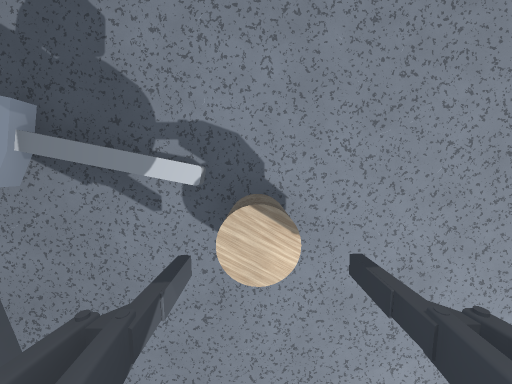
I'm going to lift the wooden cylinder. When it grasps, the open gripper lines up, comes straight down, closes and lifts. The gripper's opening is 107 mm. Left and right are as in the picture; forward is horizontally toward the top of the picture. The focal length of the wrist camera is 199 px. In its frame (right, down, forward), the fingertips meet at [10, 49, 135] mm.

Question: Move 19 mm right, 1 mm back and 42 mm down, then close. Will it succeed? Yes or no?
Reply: No

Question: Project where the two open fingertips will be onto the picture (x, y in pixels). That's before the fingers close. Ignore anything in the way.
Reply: [228, 243] and [348, 242]

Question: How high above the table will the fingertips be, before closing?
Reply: 25 mm

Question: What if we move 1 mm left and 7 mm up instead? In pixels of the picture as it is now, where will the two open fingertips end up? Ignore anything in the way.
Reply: [186, 271] and [352, 269]

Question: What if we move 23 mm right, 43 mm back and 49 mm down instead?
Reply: [234, 284] and [347, 283]

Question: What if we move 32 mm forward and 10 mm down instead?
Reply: [194, 215] and [344, 214]

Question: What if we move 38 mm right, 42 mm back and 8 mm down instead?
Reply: [248, 313] and [392, 312]

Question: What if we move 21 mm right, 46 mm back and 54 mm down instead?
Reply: [232, 284] and [342, 283]

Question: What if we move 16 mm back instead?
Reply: [192, 287] and [347, 286]

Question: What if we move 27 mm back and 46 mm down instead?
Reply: [208, 270] and [324, 269]
